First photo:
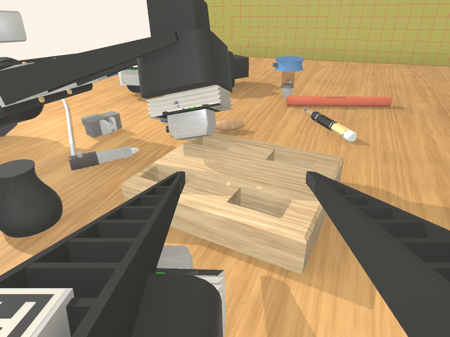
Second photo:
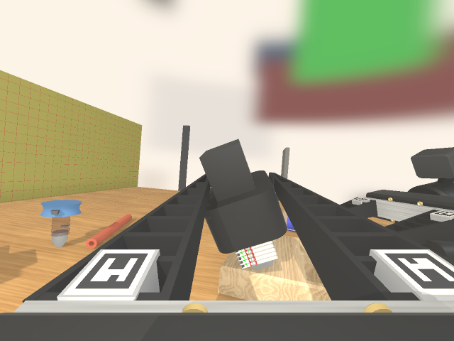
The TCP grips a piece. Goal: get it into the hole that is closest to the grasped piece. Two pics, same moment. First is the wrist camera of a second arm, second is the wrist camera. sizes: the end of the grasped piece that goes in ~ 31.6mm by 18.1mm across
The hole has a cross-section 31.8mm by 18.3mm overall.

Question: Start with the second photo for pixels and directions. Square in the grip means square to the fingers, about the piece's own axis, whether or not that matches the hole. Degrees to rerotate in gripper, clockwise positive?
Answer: -2.6°
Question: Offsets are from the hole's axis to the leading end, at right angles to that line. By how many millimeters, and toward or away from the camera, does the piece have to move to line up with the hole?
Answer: 10.1 mm away from the camera.
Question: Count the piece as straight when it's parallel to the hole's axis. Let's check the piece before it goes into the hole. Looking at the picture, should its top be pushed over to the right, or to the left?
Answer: Right
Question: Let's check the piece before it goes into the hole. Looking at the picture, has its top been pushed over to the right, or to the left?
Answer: Left
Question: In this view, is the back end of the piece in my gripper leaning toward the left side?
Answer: Yes
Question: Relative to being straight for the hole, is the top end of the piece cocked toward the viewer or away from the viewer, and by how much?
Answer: Toward the viewer, 16.4°
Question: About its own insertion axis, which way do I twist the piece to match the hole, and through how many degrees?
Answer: Clockwise, through 11.4 degrees.
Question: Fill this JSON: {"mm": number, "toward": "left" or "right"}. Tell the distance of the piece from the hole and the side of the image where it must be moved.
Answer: {"mm": 12.4, "toward": "left"}
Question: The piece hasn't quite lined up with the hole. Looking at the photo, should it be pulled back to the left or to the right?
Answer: It should be pulled back to the left.
